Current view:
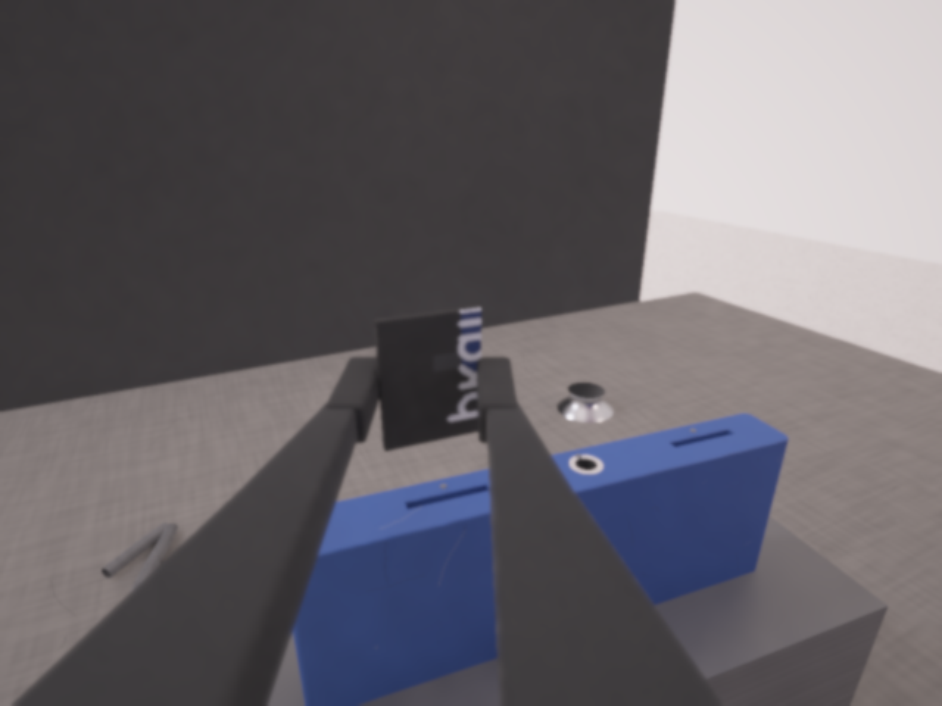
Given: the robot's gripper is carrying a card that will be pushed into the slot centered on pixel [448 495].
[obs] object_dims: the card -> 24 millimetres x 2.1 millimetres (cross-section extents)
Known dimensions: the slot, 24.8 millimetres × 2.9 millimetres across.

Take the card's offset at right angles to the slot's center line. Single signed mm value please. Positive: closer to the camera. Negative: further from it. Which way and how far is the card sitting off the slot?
16.4
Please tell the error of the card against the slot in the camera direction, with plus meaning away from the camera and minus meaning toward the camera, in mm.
-16.4 mm
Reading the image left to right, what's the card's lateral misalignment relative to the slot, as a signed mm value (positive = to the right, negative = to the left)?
-3.8 mm
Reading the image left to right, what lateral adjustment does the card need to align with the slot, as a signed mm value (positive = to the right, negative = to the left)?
+3.8 mm
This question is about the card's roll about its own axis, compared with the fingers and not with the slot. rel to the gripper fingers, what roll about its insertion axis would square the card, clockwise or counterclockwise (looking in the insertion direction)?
clockwise
